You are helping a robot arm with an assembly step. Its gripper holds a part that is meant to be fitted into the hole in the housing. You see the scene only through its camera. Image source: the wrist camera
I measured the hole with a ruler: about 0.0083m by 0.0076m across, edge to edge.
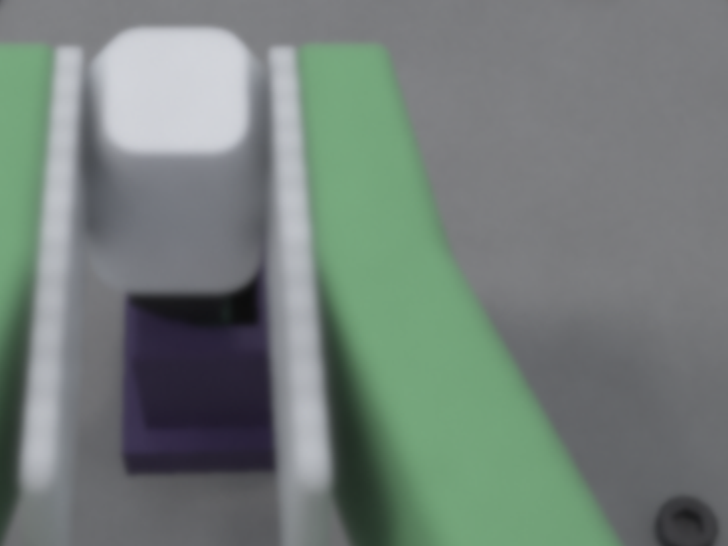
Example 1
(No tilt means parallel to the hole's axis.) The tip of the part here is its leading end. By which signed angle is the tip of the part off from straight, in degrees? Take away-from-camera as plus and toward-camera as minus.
+11°
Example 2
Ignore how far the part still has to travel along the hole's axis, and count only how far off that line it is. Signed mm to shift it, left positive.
-3 mm
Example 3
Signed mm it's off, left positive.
3 mm
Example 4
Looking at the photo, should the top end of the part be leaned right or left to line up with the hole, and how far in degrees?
Left, 3°
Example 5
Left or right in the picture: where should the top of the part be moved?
Left
